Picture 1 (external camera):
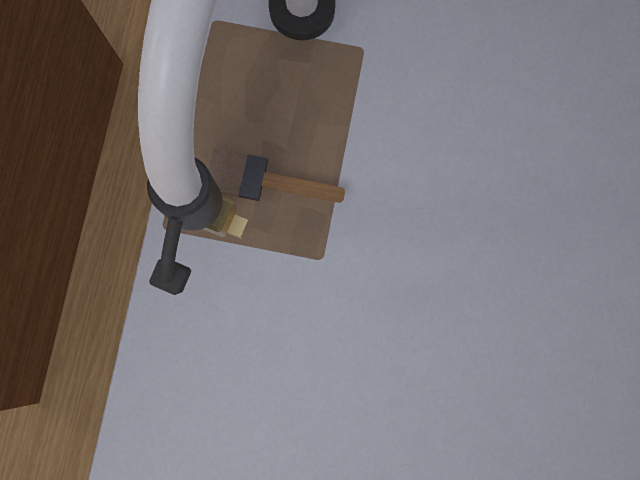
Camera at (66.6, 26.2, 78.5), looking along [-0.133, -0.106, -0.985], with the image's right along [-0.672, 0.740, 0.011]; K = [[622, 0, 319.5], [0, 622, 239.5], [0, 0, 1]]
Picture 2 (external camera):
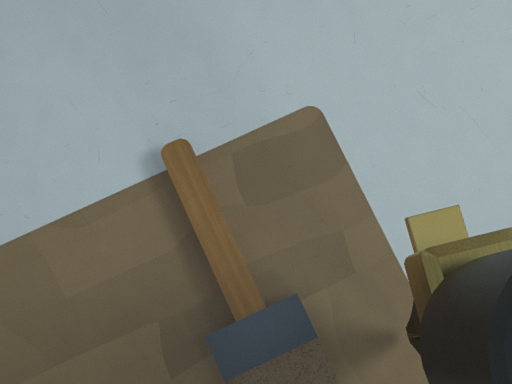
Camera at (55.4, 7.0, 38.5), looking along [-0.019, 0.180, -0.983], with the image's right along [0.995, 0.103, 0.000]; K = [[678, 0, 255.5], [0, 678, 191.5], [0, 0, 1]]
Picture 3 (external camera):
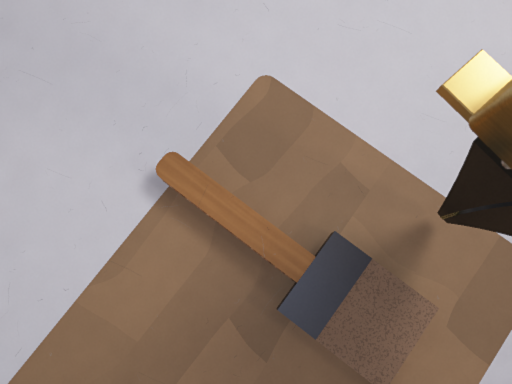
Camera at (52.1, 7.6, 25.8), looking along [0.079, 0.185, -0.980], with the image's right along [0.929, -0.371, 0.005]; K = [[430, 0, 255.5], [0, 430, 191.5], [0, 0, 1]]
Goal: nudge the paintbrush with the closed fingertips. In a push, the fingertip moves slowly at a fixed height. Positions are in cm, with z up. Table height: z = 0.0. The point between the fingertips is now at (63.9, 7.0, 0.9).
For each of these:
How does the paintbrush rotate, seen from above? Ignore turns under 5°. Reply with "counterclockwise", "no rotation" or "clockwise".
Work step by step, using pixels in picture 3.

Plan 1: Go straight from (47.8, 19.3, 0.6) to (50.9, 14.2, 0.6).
Center of mass: (309, 273)
Path: (118, 127) to (194, 185)
The line of the push goes through the center of mass.
That leaves almost no lever to turn it.
Answer: no rotation
